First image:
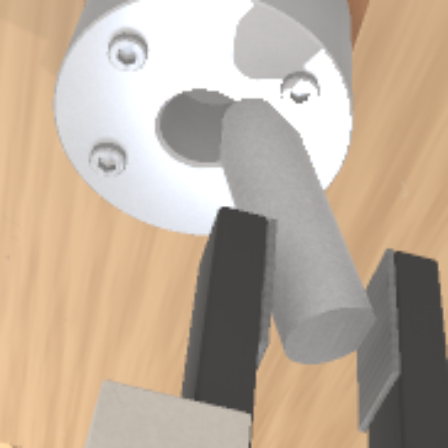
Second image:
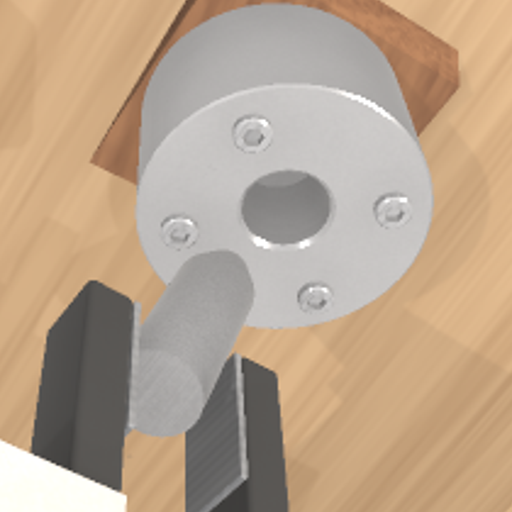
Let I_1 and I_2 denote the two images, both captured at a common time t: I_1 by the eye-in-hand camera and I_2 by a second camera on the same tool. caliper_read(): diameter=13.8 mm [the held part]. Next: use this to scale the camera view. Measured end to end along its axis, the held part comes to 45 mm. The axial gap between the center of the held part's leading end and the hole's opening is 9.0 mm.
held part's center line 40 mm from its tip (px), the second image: [164, 377]
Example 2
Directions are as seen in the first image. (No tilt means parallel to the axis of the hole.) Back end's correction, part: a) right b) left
b
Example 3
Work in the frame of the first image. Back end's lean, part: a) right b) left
a
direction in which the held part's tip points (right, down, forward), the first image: [-0.29, -0.72, 0.62]
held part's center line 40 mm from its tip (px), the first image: [320, 309]
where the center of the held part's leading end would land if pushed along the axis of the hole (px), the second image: [223, 241]
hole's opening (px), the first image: [203, 129]
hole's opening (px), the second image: [286, 211]
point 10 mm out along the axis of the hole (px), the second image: [291, 245]
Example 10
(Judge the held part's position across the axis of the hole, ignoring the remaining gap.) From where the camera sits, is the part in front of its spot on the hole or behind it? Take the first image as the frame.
in front
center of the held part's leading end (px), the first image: [248, 115]
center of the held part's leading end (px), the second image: [224, 272]
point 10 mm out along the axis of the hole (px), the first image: [197, 164]
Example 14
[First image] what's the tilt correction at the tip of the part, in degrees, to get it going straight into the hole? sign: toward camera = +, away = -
-8°
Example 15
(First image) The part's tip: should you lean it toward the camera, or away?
away
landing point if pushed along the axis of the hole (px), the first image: [251, 85]
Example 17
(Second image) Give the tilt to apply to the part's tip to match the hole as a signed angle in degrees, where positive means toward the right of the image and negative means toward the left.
-12°
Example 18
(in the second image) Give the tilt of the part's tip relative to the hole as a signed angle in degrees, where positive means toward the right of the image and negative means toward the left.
+12°
